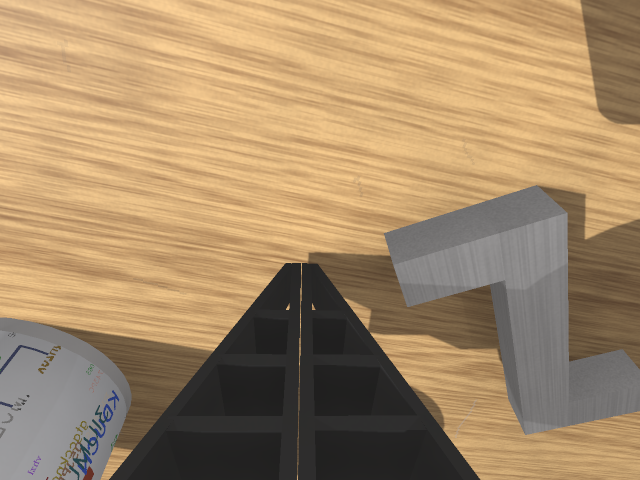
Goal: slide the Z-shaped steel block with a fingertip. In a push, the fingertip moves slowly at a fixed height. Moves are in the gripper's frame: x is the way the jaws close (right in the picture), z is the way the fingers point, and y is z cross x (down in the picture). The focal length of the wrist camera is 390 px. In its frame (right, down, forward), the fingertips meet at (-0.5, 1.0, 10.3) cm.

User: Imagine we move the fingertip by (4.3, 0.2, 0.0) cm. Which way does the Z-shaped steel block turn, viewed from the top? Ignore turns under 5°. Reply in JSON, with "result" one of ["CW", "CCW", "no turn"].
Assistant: {"result": "CW"}

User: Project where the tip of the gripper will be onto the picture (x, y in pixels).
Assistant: (460, 285)

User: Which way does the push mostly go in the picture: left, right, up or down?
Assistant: right

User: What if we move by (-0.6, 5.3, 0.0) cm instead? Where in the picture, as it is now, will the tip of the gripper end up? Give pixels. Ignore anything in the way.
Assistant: (280, 398)
